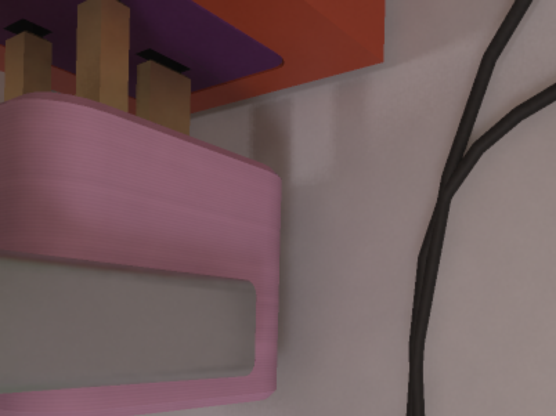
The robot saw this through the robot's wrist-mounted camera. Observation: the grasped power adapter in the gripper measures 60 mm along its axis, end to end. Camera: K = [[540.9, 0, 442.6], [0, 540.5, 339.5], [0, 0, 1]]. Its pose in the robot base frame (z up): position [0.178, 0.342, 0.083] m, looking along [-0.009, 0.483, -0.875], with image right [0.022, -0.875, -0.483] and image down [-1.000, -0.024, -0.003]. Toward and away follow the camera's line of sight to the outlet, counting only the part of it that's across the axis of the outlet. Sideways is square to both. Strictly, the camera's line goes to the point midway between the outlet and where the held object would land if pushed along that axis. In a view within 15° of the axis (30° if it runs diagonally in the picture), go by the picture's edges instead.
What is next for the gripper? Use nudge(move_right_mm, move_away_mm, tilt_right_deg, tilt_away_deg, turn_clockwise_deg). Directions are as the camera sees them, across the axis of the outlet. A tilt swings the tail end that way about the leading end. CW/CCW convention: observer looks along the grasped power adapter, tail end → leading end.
nudge(-0.1, 0.1, 0, 0, 0)
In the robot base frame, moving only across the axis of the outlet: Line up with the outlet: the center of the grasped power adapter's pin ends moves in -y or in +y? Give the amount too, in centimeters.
0.01 cm +y
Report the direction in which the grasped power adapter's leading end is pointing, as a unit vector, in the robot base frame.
[1.00, -0.01, 0.00]
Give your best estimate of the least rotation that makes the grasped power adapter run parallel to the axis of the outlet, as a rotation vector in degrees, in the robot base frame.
[0, 0, 0]
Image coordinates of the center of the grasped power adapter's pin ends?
(124, 50)
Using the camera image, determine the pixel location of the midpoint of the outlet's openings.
(123, 42)
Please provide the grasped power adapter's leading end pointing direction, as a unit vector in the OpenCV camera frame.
[0.03, -1.00, -0.01]
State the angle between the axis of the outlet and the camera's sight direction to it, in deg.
66.0
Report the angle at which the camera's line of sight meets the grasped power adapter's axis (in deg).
66.5
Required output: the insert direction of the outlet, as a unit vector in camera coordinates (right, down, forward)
[0.03, -1.00, -0.01]
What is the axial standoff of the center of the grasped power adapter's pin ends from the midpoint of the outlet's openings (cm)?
0.15
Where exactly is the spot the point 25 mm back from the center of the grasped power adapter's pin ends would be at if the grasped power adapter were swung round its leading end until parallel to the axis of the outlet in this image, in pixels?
(121, 195)
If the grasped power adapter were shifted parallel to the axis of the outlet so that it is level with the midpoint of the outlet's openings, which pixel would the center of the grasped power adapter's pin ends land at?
(124, 42)
